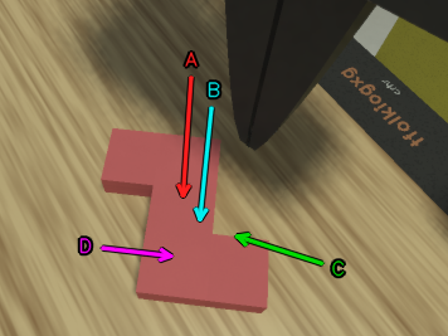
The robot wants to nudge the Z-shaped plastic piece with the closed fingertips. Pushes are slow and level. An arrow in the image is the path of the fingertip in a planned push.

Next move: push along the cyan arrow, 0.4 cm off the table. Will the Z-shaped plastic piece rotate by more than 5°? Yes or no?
Yes
